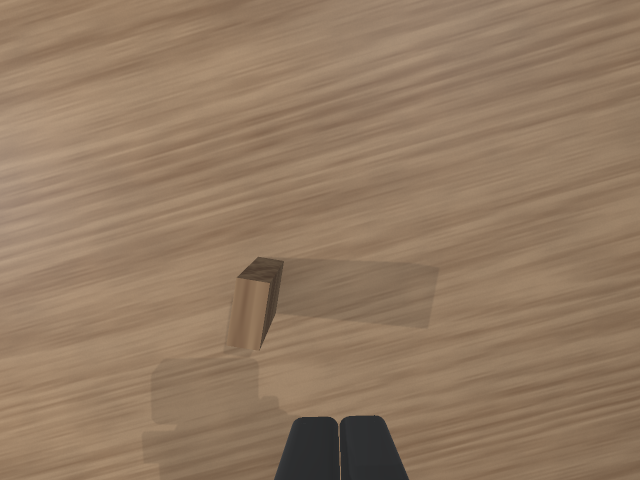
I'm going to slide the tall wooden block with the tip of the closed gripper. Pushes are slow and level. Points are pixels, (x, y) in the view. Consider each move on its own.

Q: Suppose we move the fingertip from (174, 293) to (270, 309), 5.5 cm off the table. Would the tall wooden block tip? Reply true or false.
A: true

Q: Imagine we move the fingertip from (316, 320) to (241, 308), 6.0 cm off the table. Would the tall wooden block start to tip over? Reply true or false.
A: true
